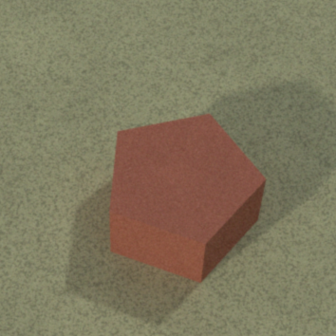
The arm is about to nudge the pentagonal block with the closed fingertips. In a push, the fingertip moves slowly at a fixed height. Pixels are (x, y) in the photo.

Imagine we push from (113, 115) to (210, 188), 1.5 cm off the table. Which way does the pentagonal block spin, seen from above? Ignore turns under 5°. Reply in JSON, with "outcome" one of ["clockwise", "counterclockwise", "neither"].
{"outcome": "clockwise"}
